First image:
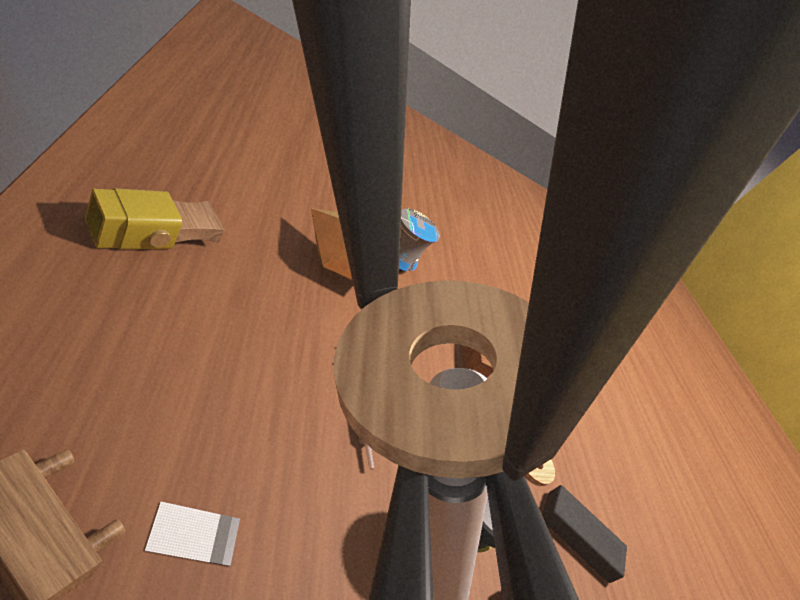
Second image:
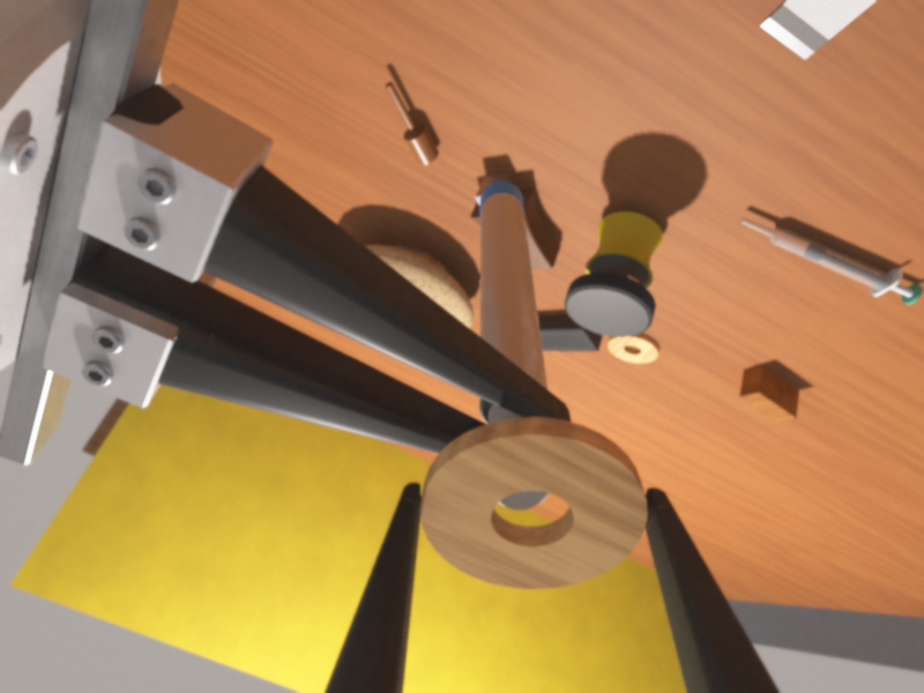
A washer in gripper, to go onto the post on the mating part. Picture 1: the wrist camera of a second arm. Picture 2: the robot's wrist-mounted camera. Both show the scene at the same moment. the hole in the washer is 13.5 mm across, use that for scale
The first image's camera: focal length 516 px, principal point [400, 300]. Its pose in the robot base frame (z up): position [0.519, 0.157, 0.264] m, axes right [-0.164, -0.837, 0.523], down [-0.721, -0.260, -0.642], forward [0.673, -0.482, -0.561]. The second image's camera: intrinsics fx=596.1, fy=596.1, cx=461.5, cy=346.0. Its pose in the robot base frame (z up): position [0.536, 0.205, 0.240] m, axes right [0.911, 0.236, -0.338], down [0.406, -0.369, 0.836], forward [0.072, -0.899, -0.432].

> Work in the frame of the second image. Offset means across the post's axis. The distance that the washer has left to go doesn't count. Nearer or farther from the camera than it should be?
nearer

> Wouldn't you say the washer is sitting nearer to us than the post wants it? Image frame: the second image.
Yes

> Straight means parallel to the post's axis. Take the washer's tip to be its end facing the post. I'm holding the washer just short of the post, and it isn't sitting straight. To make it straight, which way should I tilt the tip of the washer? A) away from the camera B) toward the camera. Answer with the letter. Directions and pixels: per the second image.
B

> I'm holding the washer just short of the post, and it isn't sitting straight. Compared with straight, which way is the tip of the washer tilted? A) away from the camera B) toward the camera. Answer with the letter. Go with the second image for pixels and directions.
A

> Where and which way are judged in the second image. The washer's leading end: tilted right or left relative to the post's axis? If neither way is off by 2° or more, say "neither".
neither
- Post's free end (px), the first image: [461, 383]
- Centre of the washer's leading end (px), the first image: [451, 373]
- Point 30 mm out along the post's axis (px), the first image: [479, 218]
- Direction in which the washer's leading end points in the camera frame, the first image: [0.03, 0.75, 0.66]
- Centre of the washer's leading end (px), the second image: [531, 499]
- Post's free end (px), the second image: [520, 496]
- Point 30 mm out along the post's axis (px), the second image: [531, 676]
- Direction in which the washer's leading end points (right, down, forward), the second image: [0.06, -0.55, 0.84]
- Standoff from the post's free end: 1.3 mm
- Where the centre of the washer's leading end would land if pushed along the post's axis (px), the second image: [530, 493]
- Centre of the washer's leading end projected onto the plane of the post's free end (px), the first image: [451, 379]

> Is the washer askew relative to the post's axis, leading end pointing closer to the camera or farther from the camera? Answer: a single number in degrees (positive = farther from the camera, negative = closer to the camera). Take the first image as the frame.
3
